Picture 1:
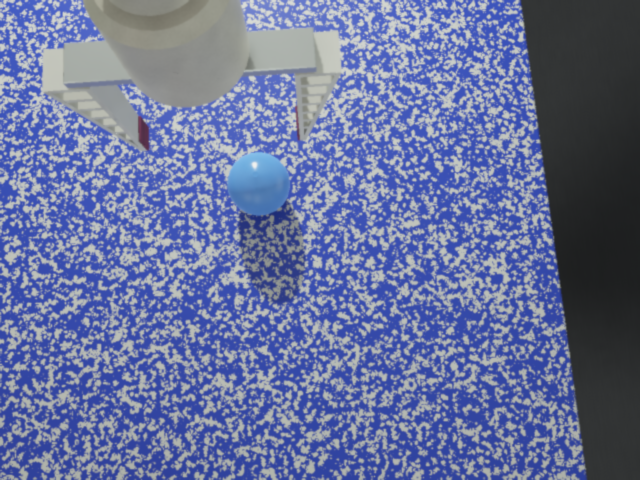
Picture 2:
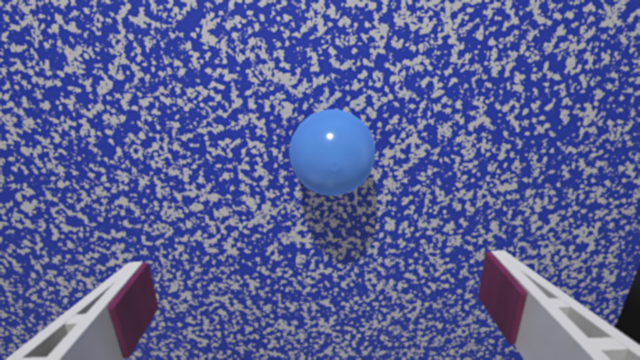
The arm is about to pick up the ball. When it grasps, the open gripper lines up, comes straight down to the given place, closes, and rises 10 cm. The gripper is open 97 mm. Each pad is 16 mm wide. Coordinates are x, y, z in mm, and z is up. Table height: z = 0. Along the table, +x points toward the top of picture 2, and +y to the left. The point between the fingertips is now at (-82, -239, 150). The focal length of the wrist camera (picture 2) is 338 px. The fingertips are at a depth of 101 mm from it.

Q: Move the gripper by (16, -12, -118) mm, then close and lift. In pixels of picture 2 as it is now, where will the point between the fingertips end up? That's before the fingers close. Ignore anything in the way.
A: (335, 134)

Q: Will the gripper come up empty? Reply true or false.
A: false
